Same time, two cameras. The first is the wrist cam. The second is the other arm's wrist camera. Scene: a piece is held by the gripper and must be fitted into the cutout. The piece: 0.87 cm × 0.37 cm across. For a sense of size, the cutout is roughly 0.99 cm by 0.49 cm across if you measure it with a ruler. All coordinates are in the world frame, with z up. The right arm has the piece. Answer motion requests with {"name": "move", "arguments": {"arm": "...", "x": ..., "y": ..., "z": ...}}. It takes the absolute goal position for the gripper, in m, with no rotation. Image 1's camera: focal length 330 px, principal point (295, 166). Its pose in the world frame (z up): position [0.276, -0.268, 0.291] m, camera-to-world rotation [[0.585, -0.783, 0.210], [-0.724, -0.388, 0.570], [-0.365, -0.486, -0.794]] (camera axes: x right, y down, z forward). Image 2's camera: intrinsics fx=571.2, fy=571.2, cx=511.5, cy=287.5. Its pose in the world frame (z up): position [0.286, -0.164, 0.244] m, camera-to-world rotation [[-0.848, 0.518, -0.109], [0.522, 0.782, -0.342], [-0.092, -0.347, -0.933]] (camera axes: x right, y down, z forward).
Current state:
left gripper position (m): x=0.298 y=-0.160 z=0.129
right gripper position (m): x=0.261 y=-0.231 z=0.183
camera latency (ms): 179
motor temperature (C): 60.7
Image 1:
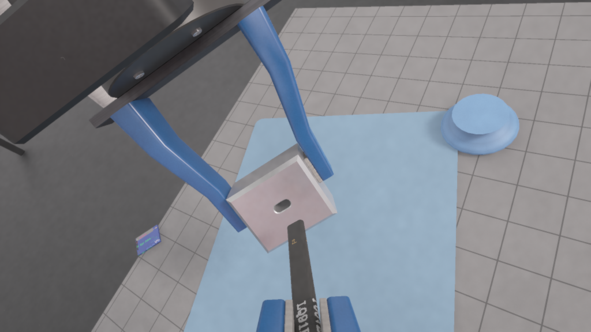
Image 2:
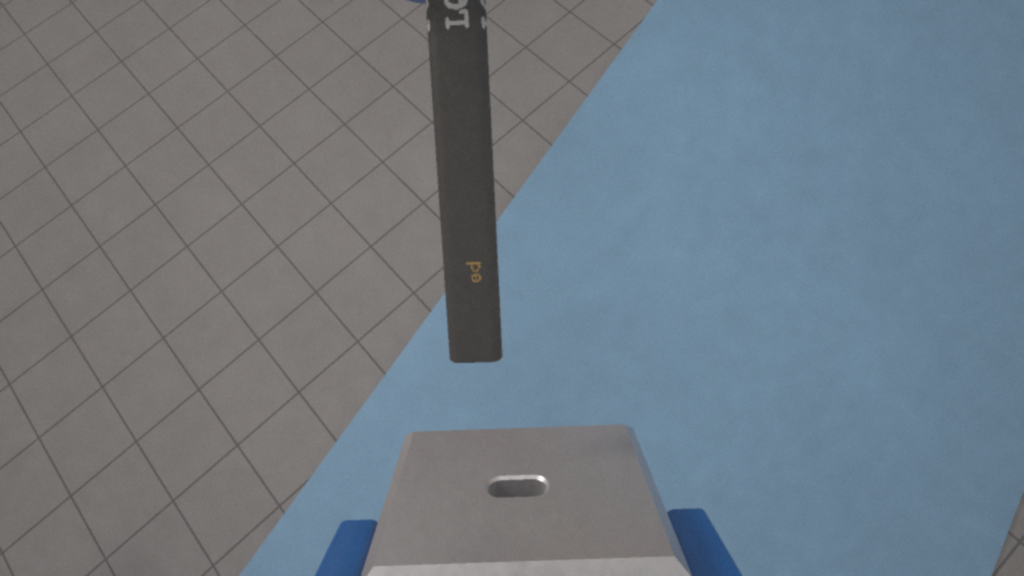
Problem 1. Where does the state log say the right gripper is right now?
x=0.261 y=-0.231 z=0.183
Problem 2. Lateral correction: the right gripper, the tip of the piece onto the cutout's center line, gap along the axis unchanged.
{"name": "move", "arguments": {"arm": "right", "x": 0.257, "y": -0.226, "z": 0.185}}
